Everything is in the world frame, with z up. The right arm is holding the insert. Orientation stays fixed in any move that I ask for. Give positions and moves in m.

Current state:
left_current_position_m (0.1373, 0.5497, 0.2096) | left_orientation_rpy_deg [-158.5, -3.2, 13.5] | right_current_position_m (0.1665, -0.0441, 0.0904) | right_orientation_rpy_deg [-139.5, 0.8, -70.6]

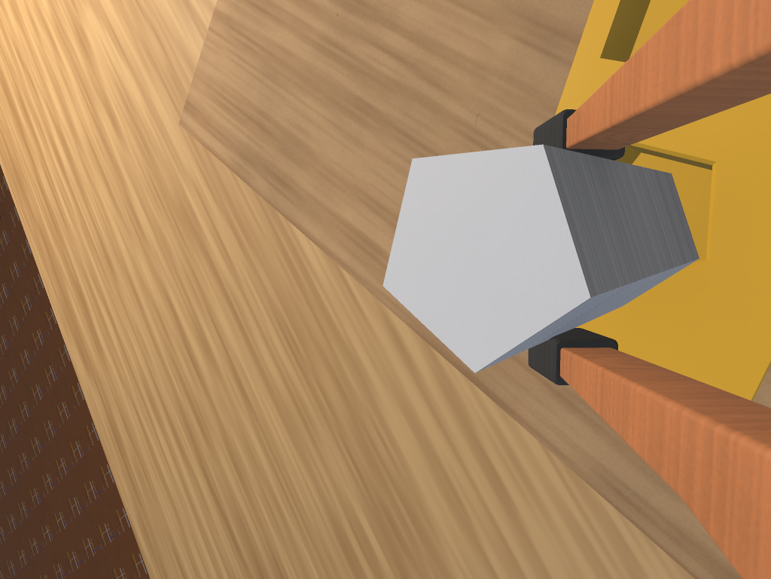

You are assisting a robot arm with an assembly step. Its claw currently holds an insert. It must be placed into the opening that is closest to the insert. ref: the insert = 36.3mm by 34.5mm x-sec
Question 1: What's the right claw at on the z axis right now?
0.0904 m

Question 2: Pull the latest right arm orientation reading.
[-139.5, 0.8, -70.6]
